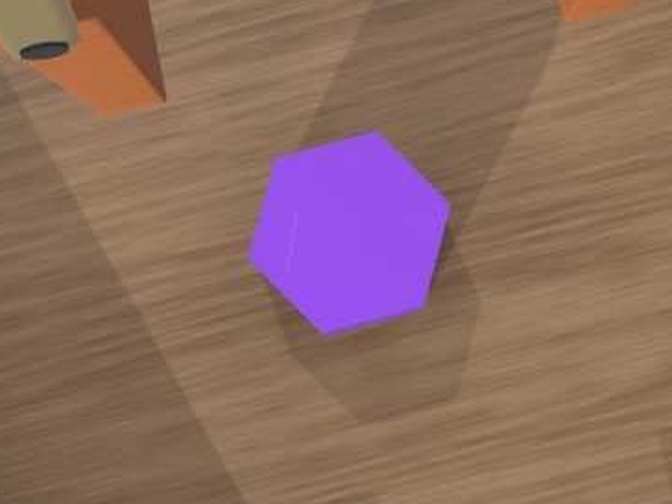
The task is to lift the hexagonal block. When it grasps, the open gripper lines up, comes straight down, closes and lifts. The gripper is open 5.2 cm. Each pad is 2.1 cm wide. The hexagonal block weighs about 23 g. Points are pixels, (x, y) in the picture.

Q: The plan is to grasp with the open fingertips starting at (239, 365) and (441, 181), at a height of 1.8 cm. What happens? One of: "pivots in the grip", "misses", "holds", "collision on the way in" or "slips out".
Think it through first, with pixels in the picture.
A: Way in: clear.
The fingers overlap it by 0.8 cm from their tips.
Width at the pads: 3.4 cm
Once gripped, the pads press on it head-on.
Weight: about 23 g
Center of mass: (350, 237), 0.4 cm horizontally from the middle of where it's gripped
The pads can hold that.
Answer: holds
